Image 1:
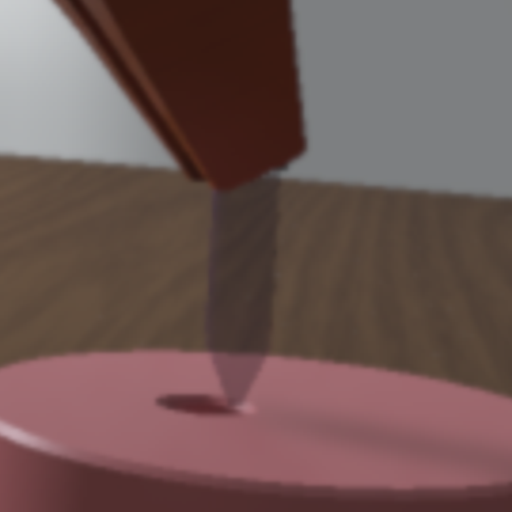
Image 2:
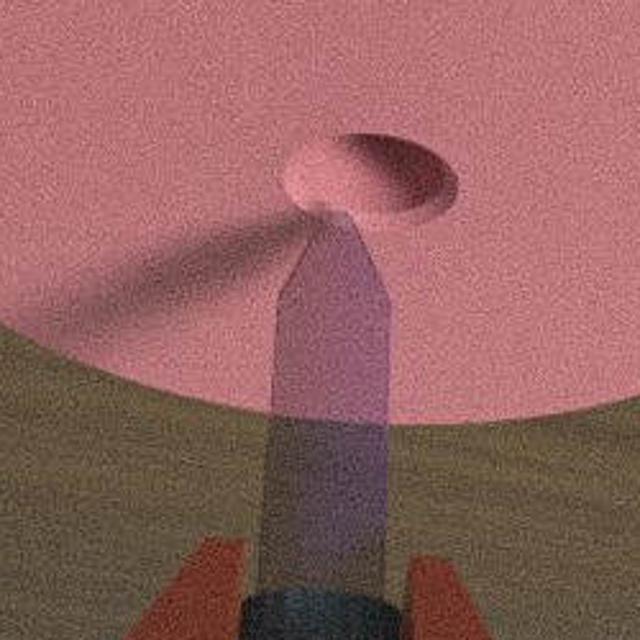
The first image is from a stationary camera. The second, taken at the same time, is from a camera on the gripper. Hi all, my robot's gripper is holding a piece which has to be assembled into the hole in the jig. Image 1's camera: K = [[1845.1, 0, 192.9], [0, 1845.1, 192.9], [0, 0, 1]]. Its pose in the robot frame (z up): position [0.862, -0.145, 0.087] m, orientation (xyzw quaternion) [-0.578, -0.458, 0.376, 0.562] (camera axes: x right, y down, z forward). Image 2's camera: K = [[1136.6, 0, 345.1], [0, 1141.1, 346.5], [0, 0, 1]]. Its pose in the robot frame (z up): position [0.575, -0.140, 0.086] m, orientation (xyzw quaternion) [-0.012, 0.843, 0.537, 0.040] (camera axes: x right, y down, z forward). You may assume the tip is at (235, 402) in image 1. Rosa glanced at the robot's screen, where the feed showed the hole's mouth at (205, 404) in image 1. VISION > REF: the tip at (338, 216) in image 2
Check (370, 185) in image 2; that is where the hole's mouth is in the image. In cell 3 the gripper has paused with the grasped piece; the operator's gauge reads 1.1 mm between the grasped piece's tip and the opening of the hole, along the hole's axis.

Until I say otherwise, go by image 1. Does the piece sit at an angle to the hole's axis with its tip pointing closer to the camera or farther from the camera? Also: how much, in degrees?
2° closer

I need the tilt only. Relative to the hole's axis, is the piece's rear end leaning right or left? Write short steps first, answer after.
Tip at (235, 402)
30 mm back along its center line: (244, 219)
If it were straight, that would be at (250, 220)
The difference has a component of 5.9 px left
At about 6.18 px/mm, that's 5.9 / 6.18 = 1.0 mm
Its rear end leans asin(1.0 / 30) = 2° that way, so its tip points right
=> left

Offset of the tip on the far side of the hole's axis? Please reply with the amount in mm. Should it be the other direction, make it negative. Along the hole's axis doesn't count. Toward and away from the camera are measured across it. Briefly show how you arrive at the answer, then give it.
Image 1: tip at (235, 402), hole at (205, 404)
Image 2: tip at (338, 216), hole at (370, 185)
Let g be the gap along the axis, d the offset away from image 1's camera, and s the offset to the right in image 1
s ≈ 4.8 mm
In image 1 it looks 0.8 mm out along the axis: 0.98 g + 0.2 d = 0.8
In image 2 it looks -2.9 mm across the axis (right is positive): 0.96 d - 0.28 s = -2.9
Solving: g = 1.1 mm, d = -1.6 mm
=> -1.6

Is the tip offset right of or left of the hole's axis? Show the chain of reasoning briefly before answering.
Tip at (235, 402), hole at (205, 404)
Gap along the axis ≈ 1.1 mm
Pushed straight in, it lands at (234, 409)
Its miss has a component of 29.6 px right
Scale that way ≈ 6.11 px/mm
Offset = 29.6 / 6.11 = 4.8 mm
=> right
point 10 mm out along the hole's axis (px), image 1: (210, 344)
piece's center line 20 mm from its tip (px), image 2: (329, 405)
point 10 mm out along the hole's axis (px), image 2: (363, 278)
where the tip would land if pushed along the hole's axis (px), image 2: (339, 206)
